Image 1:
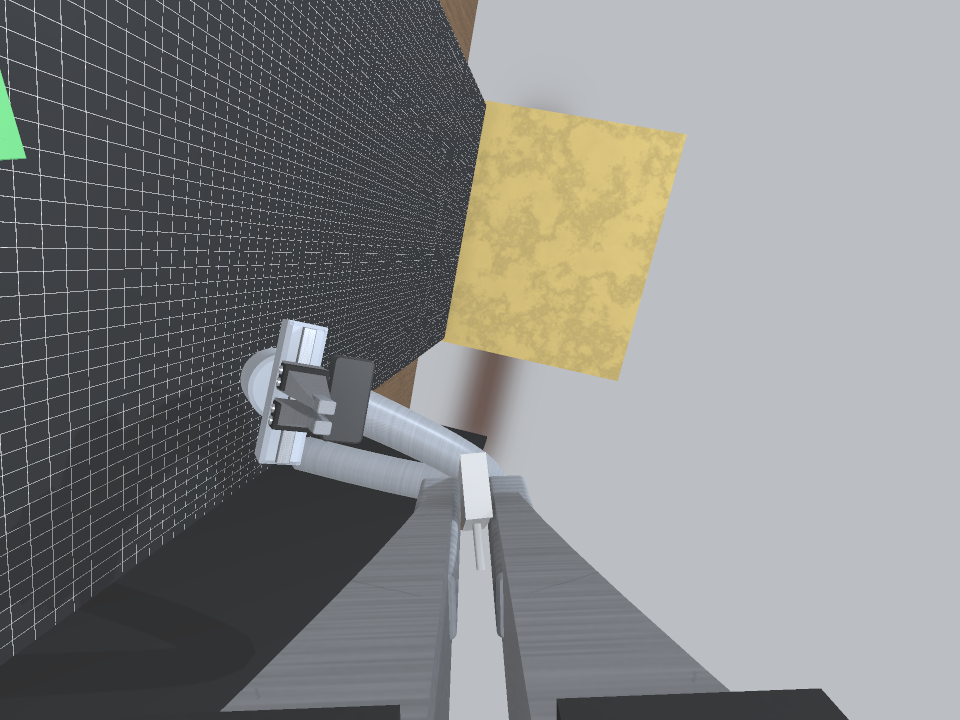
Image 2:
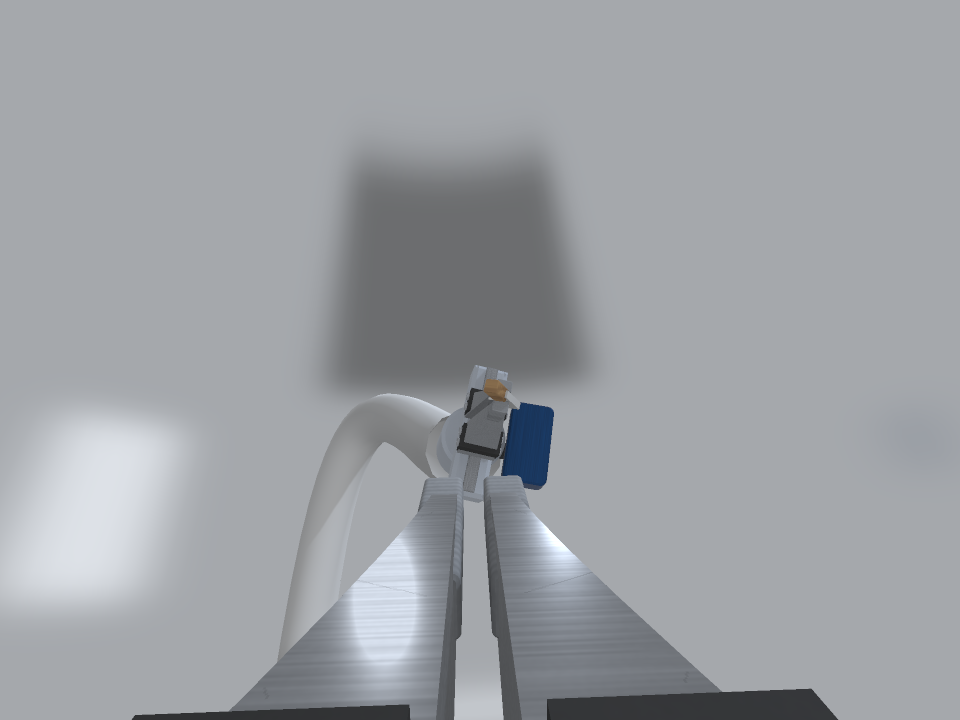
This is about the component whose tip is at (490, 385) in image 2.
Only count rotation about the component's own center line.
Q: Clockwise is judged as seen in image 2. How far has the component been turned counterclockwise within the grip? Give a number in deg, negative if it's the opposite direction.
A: -4
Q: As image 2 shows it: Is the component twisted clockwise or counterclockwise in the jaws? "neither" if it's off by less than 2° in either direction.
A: clockwise
